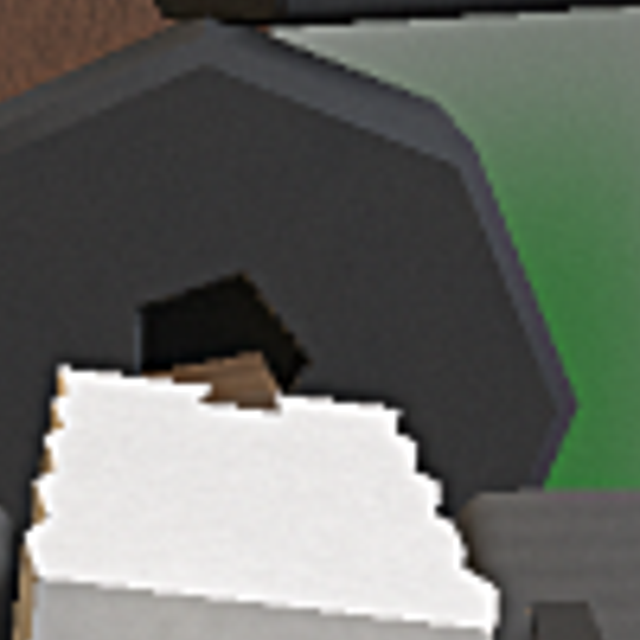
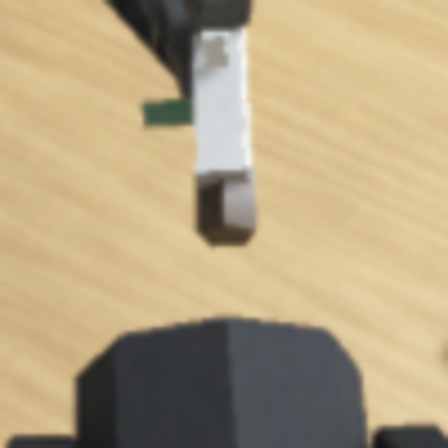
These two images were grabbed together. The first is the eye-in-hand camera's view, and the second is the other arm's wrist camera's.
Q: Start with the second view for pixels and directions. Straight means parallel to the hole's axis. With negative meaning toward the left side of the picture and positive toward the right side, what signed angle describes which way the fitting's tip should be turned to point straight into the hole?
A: +2°
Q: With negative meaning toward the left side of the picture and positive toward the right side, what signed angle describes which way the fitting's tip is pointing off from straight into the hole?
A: -2°
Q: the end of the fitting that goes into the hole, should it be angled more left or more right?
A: right
